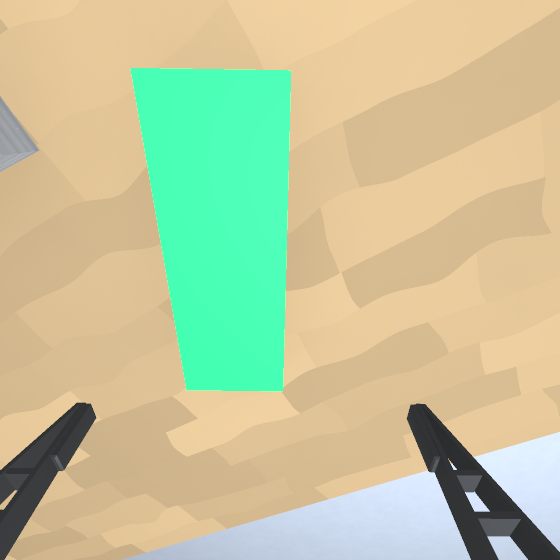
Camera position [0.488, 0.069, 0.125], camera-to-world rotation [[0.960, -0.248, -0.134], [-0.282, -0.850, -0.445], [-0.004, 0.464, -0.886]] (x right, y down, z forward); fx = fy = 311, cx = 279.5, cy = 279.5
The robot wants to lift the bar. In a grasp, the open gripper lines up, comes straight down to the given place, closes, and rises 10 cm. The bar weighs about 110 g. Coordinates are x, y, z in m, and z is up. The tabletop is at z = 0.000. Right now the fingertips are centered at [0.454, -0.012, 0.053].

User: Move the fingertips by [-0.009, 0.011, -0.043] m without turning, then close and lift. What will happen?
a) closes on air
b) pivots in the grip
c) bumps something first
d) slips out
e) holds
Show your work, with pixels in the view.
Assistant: Open fingertips: [114, 316] and [351, 317]
Their height above the table: 0.009 m
Way in: clear.
The fingers overlap it by 0.012 m from their tips.
Width at the pads: 0.044 m
Once gripped, the pads press on it head-on.
Weight: about 110 g
Center of mass: [229, 258], 0.029 m horizontally from the middle of where it's gripped
The pads can hold that.
Answer: e

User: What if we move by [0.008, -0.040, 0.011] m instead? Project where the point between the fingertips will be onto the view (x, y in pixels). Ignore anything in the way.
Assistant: [305, 505]
